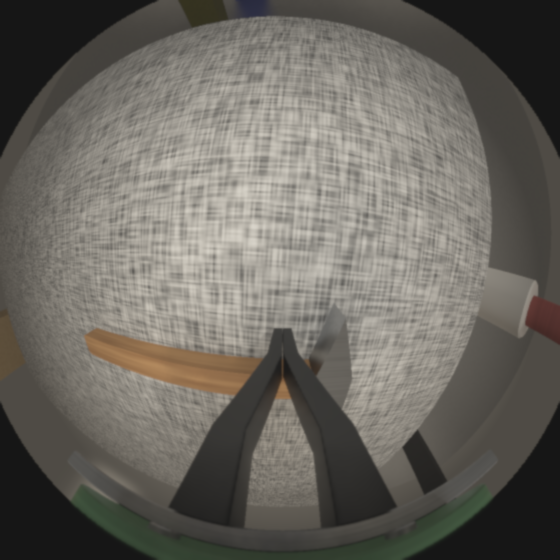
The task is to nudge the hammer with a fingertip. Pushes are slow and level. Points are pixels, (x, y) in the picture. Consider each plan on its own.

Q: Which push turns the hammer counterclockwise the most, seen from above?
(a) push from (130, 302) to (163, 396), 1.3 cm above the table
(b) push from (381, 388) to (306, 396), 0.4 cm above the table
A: (a)

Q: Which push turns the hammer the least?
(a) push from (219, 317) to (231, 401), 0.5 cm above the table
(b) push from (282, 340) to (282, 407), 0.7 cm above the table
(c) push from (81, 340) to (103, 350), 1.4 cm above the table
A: (c)

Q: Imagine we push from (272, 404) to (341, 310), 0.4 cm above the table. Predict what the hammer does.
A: It slides, and turns clockwise by about 55° (seen from above).

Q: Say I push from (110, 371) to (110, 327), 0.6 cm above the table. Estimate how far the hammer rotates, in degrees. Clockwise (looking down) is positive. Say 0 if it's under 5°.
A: 13

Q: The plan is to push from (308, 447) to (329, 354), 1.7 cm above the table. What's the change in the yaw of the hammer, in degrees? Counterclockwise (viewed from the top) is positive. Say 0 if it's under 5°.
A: 30

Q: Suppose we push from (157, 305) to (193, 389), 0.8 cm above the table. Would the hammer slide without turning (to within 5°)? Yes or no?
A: No

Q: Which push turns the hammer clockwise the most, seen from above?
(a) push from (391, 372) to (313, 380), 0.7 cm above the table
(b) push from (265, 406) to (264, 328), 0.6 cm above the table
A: (b)
